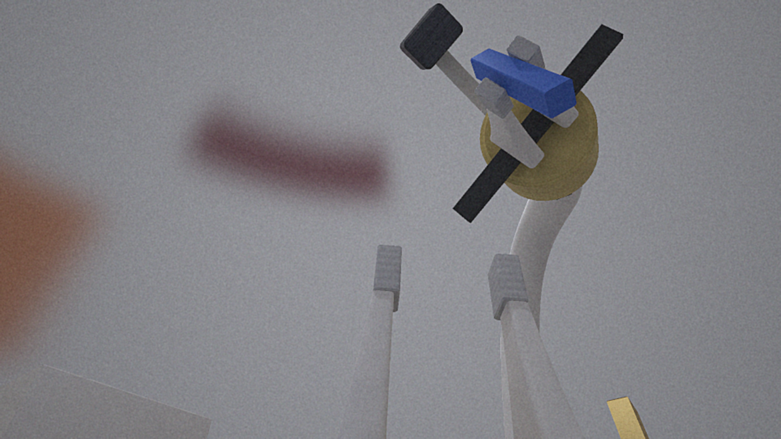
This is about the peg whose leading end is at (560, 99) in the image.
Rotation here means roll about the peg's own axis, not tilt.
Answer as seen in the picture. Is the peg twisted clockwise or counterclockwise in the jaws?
Clockwise

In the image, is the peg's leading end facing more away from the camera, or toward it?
Toward

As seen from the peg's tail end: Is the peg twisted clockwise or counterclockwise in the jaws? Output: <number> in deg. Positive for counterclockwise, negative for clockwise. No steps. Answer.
+24.2

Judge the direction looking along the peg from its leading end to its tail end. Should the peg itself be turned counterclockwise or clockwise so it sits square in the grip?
Counterclockwise
